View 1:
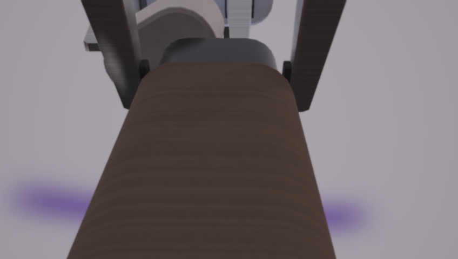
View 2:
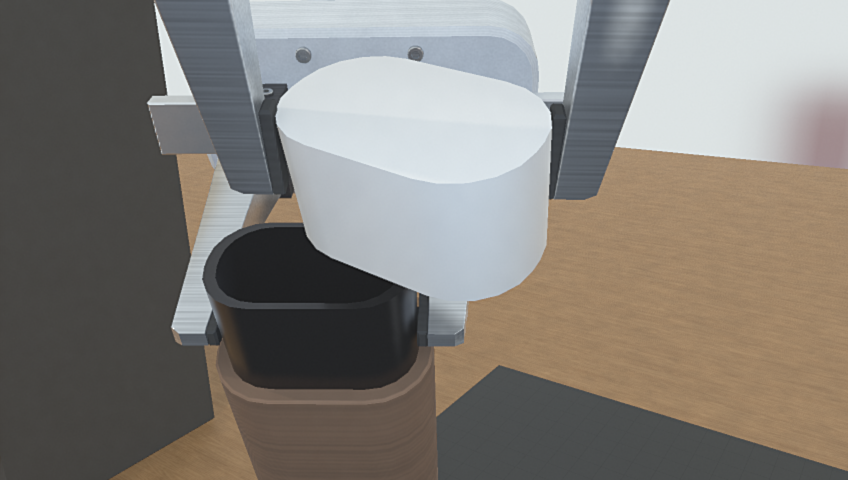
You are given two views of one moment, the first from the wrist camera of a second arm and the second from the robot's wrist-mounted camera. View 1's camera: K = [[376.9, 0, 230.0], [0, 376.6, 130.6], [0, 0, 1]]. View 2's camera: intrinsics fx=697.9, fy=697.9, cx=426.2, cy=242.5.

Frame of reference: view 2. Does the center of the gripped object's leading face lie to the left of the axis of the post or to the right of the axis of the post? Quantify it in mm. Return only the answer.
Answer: right, 22.1 mm
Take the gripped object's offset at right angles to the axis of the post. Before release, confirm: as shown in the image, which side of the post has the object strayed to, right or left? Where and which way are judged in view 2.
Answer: Right
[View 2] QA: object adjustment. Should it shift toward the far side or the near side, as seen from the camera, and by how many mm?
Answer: Far side, 3.4 mm
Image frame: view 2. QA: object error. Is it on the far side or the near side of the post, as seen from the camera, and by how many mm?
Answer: Near side, 3.4 mm
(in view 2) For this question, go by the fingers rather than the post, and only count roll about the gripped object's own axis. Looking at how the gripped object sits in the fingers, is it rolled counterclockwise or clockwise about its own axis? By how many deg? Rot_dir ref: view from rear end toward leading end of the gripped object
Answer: clockwise, 30°
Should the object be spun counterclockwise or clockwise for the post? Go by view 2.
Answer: Counterclockwise
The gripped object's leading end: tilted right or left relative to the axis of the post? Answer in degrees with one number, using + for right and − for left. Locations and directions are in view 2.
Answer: 3
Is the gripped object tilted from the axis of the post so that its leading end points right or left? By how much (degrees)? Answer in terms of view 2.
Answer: right, 3°
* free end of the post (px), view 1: [218, 70]
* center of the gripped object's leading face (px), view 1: [160, 57]
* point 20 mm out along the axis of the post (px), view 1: [219, 47]
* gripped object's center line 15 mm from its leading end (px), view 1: [167, 42]
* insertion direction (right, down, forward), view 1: [-0.01, 0.58, -0.81]
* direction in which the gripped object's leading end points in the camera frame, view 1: [-0.06, 0.58, -0.81]
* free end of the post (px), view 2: [309, 262]
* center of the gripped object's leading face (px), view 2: [421, 226]
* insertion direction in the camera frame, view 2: [0.03, 0.73, 0.68]
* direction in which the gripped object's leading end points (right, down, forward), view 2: [0.08, 0.73, 0.68]
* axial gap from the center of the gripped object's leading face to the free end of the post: 9.1 mm
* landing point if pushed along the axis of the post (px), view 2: [423, 261]
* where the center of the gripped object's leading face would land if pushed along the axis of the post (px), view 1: [156, 68]
